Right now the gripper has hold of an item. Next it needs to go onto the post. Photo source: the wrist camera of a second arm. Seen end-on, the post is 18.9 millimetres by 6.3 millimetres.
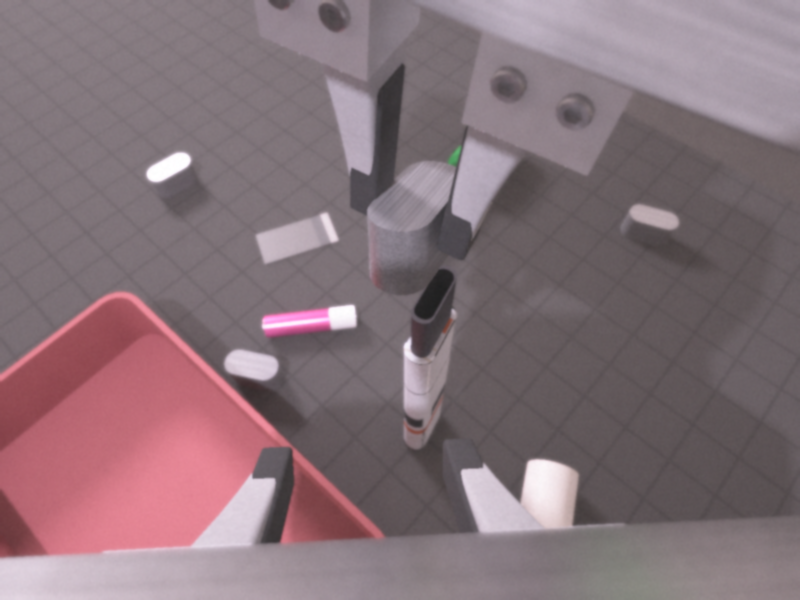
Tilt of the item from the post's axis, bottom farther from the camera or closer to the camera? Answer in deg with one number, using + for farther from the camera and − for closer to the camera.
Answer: -16
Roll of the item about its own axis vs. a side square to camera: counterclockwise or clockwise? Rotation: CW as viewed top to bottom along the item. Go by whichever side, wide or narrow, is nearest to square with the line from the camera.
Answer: clockwise
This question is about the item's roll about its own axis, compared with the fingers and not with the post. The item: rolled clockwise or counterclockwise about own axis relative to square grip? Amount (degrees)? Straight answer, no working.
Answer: clockwise, 1°
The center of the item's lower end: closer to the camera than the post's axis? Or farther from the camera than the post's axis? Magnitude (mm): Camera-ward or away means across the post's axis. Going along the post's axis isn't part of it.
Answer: closer, 10.1 mm
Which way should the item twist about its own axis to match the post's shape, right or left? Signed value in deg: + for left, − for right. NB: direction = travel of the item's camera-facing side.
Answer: 1
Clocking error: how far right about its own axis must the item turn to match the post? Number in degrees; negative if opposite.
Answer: -1
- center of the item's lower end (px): (415, 256)
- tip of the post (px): (434, 293)
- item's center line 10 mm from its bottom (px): (416, 215)
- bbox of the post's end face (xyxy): [411, 265, 456, 323]
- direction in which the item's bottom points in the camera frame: [0.00, 0.73, 0.69]
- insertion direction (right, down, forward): [0.02, 0.51, 0.86]
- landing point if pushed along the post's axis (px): (413, 326)
